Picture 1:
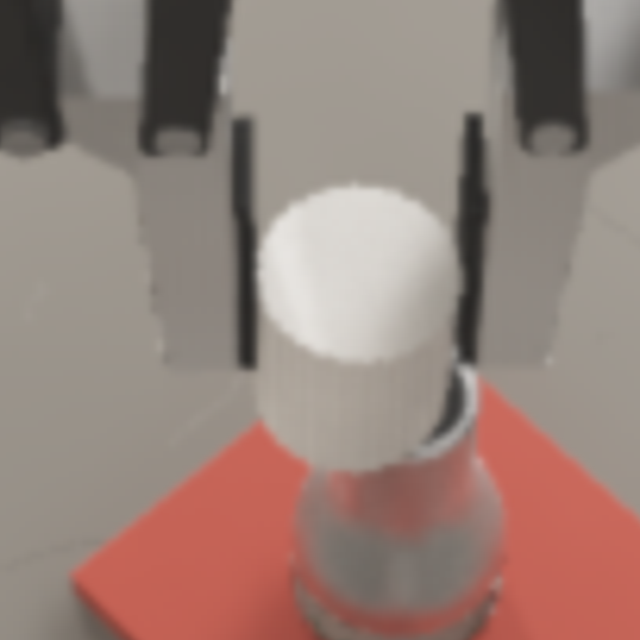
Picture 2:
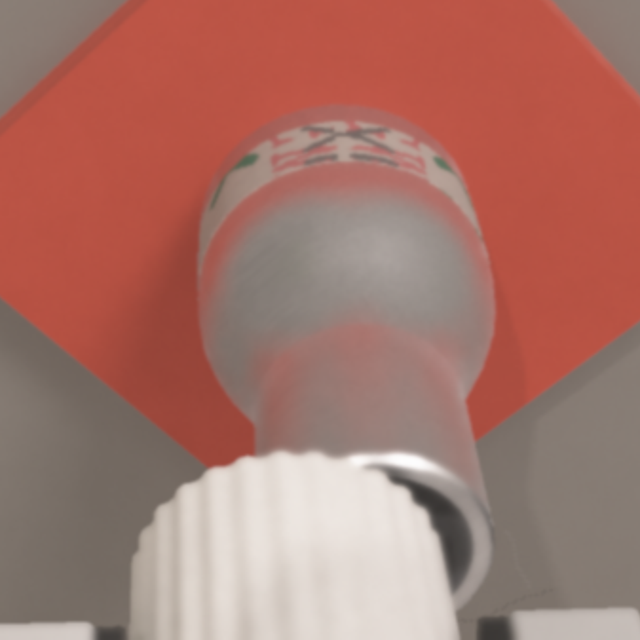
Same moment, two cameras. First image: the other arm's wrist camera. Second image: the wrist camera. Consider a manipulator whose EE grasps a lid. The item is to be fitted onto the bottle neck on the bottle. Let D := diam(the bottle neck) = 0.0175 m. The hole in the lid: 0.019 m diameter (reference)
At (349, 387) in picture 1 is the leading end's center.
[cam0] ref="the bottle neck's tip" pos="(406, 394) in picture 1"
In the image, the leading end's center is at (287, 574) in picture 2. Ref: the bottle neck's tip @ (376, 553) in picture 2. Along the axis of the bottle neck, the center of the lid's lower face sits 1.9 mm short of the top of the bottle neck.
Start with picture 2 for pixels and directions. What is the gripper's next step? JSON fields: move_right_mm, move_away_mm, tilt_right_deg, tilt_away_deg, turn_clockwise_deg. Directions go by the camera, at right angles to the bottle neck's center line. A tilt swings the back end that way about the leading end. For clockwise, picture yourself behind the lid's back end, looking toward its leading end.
{"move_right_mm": 6.7, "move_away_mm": 0.4, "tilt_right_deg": -2, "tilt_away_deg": -2, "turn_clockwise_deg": 0}
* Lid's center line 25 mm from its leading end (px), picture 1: (359, 277)
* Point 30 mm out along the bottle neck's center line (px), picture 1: (414, 255)
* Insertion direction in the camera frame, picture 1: [-0.03, 0.54, 0.84]
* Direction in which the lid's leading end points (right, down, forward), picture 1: [-0.06, 0.52, 0.85]
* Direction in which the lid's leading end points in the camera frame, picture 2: [-0.05, -0.49, 0.87]
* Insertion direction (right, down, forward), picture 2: [-0.02, -0.47, 0.88]
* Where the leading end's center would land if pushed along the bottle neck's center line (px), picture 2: (286, 556)
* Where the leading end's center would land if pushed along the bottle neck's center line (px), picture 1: (349, 395)
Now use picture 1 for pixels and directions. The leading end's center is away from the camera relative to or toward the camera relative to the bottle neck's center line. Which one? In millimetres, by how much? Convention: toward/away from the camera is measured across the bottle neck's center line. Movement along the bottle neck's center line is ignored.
Toward, 0.5 mm
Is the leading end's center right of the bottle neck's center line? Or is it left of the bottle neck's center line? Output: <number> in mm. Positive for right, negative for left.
-6.7
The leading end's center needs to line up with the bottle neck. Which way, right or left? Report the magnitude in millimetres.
Right, 6.7 mm
